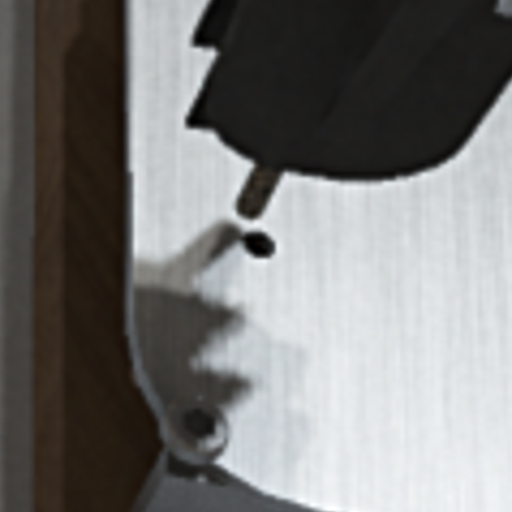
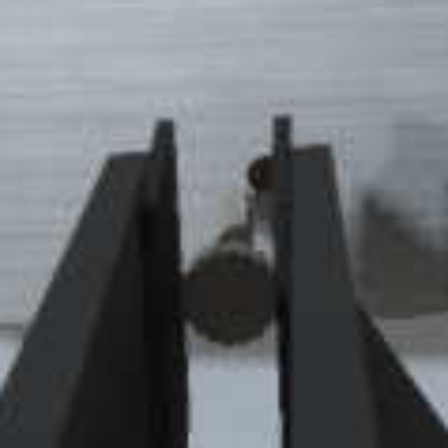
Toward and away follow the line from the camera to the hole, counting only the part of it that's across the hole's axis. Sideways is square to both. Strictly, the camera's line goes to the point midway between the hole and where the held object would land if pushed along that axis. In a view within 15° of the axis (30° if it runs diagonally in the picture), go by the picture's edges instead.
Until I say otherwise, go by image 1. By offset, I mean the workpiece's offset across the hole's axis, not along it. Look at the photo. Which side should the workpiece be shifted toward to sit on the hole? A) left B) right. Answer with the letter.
B

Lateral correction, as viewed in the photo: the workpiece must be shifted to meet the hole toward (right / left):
Right

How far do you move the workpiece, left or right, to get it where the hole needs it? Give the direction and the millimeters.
2.4 mm right

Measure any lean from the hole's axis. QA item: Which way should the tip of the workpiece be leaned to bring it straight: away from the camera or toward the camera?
The tip should be leaned 11.7° toward the camera.

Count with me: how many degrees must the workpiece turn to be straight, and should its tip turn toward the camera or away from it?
11.7 degrees, toward the camera.

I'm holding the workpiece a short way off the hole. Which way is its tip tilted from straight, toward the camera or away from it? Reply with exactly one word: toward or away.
away

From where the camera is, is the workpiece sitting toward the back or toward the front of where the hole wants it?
back

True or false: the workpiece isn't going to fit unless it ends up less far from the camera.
True
